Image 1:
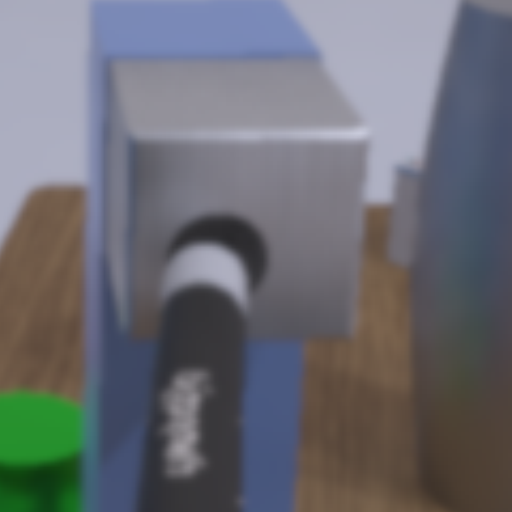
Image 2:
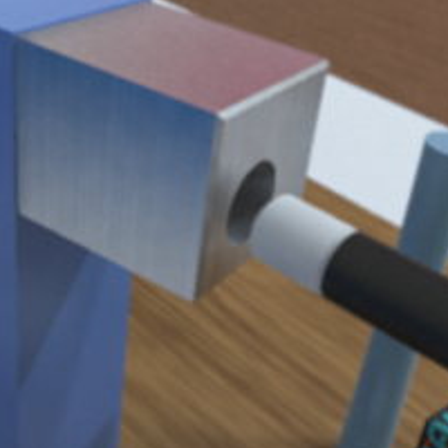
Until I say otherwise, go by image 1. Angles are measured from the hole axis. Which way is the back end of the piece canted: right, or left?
It's canted left.

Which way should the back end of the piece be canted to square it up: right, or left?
It should be canted right.

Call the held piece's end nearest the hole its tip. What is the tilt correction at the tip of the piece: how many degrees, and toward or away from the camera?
4° toward the camera

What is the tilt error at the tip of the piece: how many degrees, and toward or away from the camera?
4° away from the camera

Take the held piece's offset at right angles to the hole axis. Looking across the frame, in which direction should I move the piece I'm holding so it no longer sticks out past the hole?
To the right.
